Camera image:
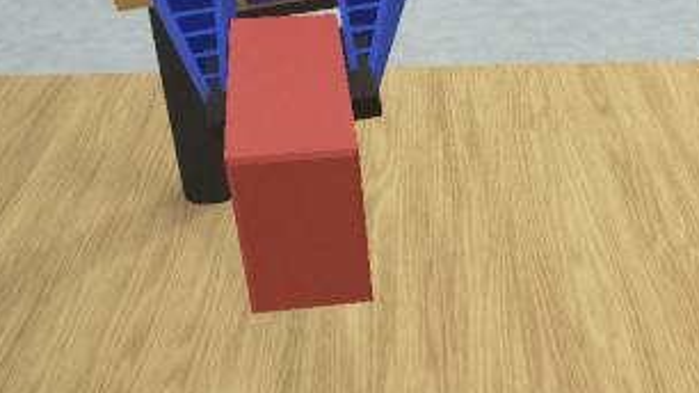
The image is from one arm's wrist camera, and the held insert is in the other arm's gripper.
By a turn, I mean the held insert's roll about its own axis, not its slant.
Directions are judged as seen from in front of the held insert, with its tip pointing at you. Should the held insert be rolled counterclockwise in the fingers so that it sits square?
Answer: yes
